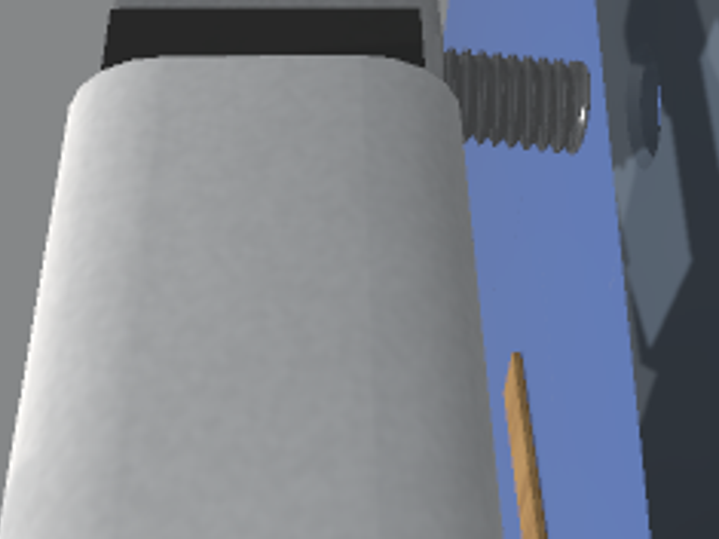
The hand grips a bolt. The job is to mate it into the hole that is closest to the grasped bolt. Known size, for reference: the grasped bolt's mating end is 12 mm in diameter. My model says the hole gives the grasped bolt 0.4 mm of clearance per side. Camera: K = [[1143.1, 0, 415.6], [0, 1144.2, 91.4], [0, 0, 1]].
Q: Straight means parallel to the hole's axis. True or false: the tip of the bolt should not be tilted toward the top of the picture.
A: False

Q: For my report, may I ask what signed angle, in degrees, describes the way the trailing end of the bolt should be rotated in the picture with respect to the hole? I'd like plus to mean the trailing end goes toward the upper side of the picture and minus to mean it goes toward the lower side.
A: -6.8°

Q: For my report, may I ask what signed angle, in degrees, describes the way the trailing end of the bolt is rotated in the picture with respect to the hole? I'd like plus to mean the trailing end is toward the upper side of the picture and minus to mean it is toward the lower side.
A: +6.8°
